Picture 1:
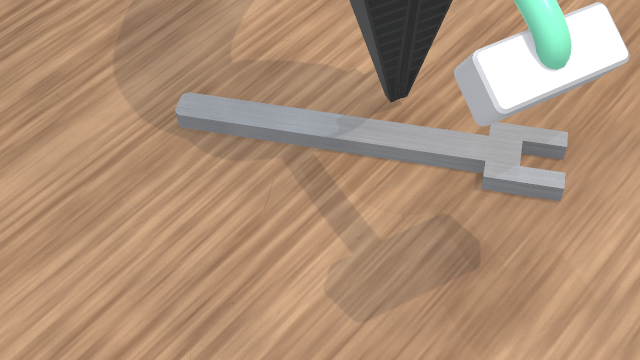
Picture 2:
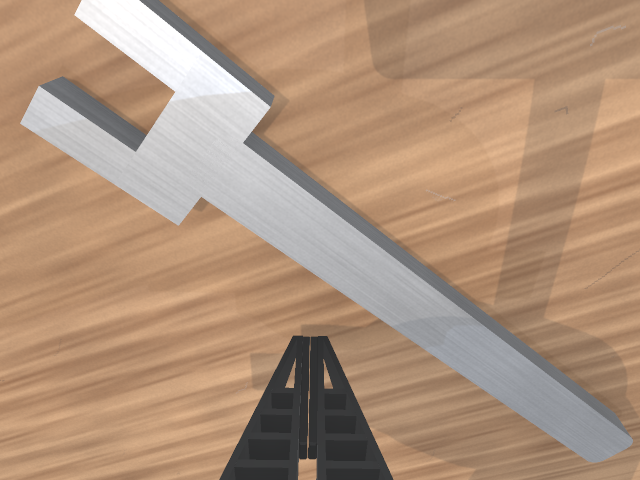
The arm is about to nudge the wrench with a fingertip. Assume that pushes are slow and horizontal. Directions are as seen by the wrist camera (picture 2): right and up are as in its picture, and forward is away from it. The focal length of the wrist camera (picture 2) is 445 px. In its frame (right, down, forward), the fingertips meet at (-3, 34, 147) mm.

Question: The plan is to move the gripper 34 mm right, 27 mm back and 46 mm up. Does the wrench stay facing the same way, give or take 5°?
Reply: No.

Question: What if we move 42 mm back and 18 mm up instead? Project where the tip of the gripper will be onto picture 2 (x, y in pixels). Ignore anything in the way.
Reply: (306, 310)
